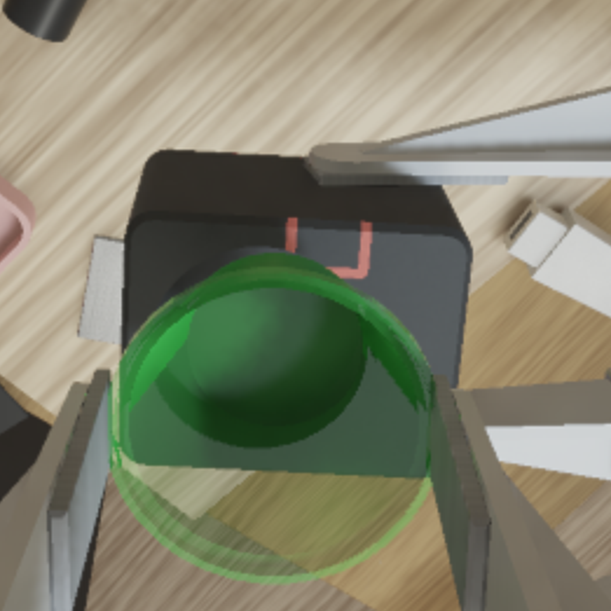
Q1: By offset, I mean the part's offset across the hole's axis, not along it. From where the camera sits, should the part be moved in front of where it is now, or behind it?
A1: behind

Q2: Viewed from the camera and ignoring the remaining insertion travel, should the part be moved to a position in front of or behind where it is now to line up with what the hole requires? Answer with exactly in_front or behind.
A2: behind

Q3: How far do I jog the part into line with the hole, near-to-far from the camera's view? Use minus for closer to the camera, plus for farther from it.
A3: +7.3 mm

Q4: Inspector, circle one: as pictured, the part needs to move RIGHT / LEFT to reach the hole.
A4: Left

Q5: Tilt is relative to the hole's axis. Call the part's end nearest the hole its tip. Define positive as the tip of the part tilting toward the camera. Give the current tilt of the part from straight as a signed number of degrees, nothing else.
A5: -2

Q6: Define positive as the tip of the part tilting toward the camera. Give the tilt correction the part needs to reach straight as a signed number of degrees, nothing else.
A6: 2

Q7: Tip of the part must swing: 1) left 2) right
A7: 1

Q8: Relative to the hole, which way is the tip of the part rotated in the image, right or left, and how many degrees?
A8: Right, 2 degrees
